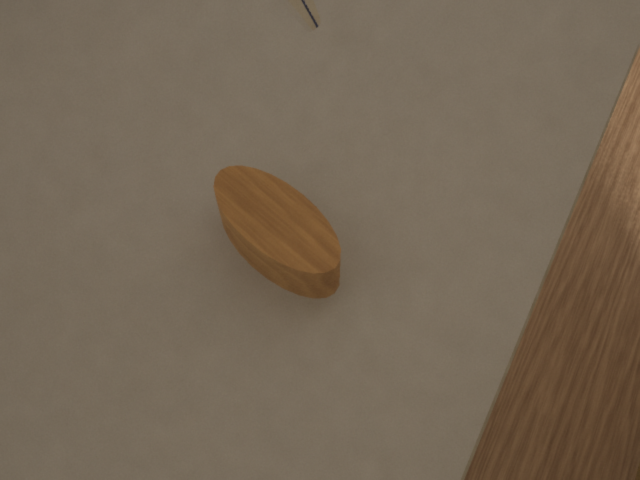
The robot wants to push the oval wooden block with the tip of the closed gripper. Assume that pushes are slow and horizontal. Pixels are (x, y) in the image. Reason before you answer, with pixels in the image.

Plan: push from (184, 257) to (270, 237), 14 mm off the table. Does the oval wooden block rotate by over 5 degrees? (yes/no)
Center of mass: (276, 231)
Looking along the push, its line passes 1 mm right of the center of mass.
That leaves almost no lever to turn it.
Answer: no
